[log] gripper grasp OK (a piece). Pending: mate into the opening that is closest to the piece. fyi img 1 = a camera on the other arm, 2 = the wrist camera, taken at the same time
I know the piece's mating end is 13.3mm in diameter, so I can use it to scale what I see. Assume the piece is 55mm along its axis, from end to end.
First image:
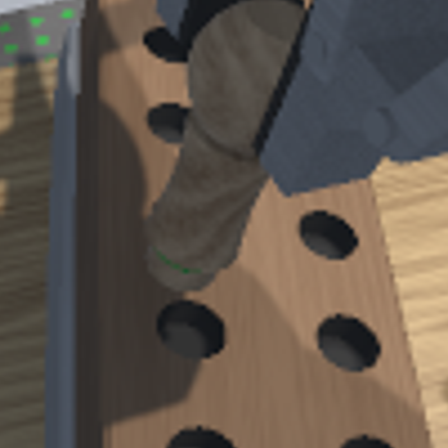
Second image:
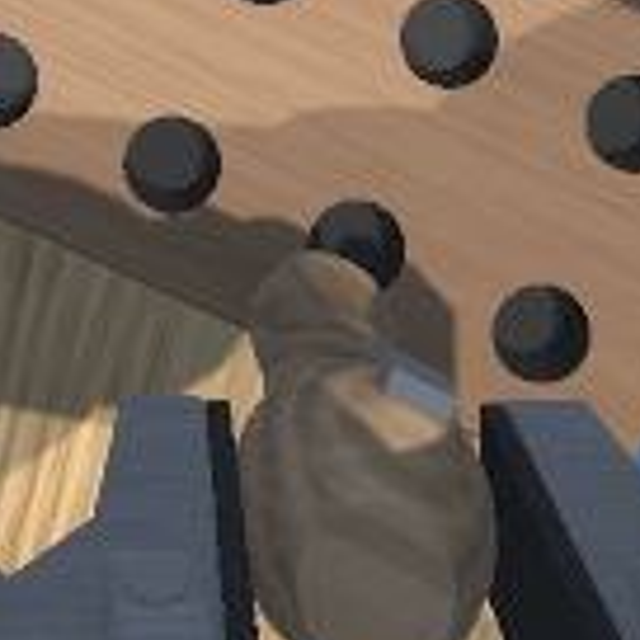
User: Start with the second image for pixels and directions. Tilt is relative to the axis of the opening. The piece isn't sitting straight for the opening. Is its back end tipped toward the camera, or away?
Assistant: Toward
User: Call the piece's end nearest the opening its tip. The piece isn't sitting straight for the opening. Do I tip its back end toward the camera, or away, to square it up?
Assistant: Away
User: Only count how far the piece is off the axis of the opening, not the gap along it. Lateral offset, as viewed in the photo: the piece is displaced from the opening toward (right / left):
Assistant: Left
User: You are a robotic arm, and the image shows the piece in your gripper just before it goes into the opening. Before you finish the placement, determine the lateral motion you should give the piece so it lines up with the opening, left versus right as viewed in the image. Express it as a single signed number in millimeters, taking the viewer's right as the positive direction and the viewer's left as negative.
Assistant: +7.5 mm
